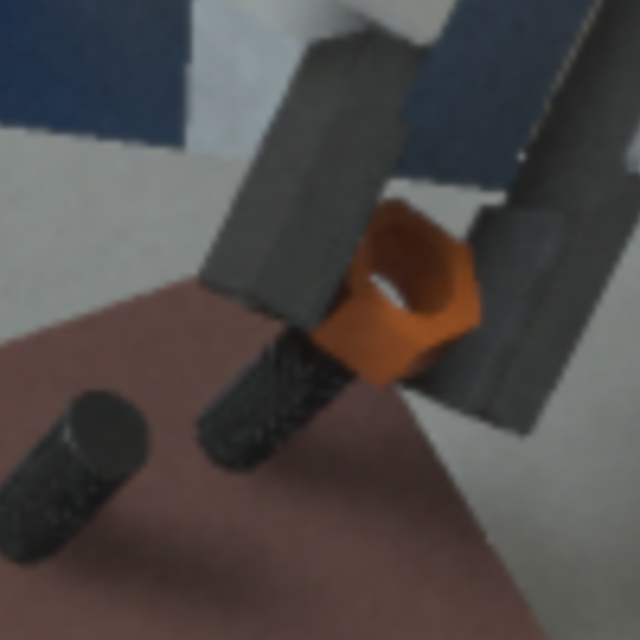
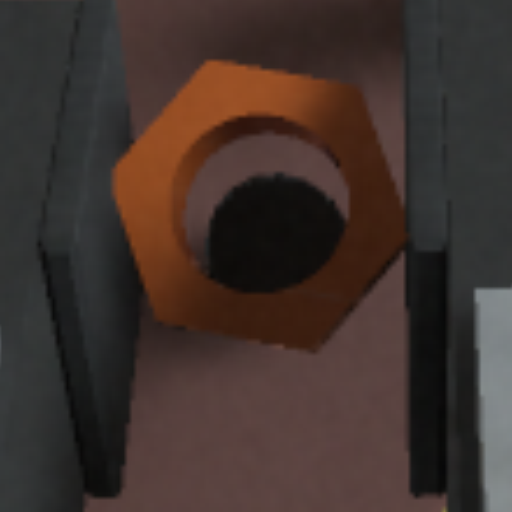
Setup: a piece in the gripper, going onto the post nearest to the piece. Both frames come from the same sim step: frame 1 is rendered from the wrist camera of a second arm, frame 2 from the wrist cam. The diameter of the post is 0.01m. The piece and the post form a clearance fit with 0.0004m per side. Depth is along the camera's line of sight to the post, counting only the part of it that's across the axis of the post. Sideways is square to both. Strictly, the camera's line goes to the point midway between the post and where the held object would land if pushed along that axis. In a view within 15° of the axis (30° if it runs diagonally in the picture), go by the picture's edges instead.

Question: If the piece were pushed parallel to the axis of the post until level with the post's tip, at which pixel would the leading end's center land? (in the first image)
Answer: [330, 348]
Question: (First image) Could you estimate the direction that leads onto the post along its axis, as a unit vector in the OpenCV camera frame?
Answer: [-0.44, 0.34, 0.83]
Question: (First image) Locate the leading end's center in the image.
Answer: [367, 313]
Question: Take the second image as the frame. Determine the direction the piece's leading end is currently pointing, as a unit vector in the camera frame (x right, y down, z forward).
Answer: [0.03, 0.22, 0.97]
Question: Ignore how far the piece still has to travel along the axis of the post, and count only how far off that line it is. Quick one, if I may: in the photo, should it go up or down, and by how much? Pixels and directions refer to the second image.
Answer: Down, 1 mm
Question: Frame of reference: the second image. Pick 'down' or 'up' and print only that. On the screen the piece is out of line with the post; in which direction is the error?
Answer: up
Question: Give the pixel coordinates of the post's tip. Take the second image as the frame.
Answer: [275, 244]
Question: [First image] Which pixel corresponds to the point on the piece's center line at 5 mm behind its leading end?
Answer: [393, 288]
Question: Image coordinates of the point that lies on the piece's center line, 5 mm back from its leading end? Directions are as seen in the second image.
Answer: [262, 209]
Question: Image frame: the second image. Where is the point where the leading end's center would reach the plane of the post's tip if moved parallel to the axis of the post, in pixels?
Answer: [275, 232]
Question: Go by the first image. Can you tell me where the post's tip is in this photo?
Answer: [331, 342]
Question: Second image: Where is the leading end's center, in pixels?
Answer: [268, 217]
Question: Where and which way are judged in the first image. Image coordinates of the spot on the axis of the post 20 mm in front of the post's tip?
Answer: [432, 247]
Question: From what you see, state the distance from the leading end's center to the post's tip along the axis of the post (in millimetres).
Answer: 8
